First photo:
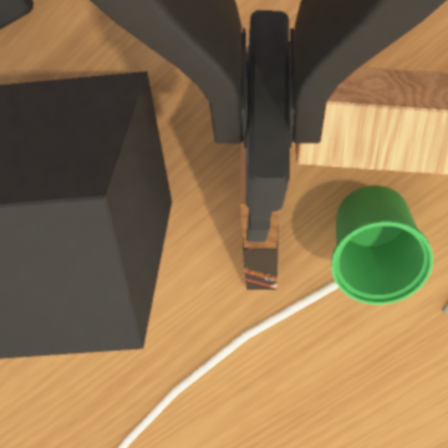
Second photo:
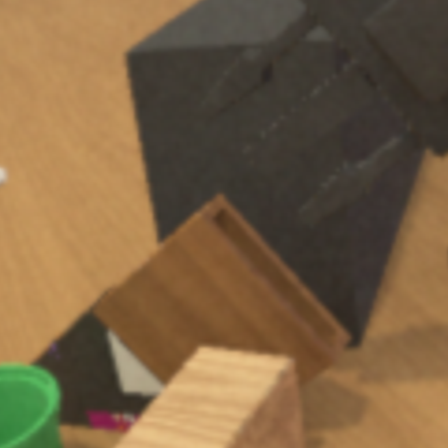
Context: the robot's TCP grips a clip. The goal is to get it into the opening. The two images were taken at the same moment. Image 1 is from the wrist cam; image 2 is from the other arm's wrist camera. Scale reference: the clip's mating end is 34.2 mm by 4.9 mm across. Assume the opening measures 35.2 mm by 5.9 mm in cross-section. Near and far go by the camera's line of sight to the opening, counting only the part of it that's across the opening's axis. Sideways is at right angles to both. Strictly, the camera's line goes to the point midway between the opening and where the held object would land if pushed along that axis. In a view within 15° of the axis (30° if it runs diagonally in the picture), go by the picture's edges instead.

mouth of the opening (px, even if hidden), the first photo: [259, 136]
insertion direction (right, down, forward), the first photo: [0.01, 0.29, 0.96]
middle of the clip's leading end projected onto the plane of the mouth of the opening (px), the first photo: [257, 204]
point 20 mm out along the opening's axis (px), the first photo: [259, 100]
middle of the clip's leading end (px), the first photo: [256, 183]
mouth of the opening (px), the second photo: [277, 278]
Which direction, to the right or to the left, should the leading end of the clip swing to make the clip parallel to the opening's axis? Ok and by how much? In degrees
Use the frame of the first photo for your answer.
right, 4°
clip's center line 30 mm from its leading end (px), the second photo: [373, 70]
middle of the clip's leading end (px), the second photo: [259, 161]
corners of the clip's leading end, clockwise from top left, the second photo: [198, 105], [210, 96], [318, 216], [308, 228]
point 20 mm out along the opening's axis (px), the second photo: [349, 225]
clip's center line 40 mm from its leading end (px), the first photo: [267, 105]
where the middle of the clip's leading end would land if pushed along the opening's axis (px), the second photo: [210, 202]
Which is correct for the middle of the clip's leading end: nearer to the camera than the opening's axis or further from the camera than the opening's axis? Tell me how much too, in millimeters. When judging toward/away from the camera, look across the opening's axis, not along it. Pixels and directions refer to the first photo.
nearer, 19.9 mm
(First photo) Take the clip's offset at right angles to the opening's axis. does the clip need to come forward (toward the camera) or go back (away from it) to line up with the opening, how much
back, 19.9 mm
